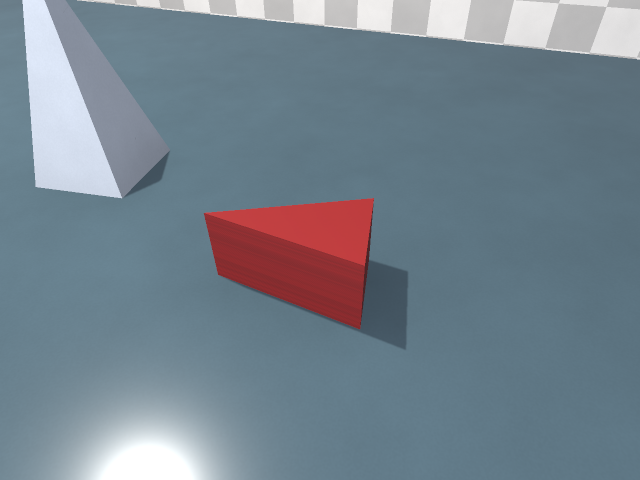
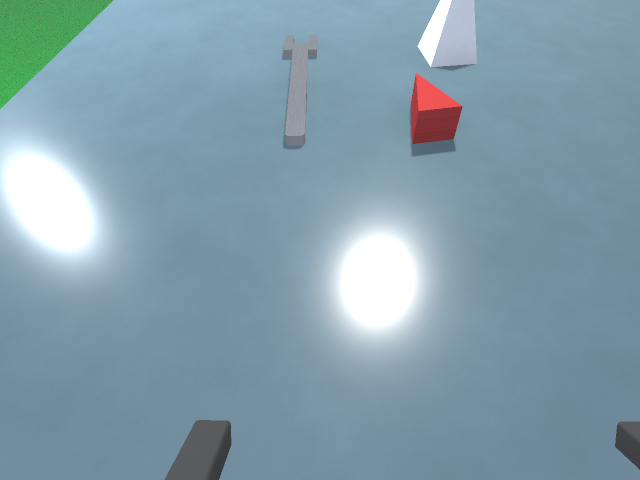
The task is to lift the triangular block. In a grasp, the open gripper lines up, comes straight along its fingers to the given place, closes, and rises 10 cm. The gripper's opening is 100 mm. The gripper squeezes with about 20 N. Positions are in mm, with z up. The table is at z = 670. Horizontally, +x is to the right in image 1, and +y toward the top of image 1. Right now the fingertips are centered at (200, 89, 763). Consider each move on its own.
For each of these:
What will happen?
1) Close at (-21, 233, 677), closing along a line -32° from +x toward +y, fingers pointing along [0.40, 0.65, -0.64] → A finger hits the triangular block on the way in.
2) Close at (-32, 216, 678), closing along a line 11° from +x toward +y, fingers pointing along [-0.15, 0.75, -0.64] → The fingers miss it, and close on air.
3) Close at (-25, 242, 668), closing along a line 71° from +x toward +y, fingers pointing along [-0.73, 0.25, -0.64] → A finger hits the table on the way in.
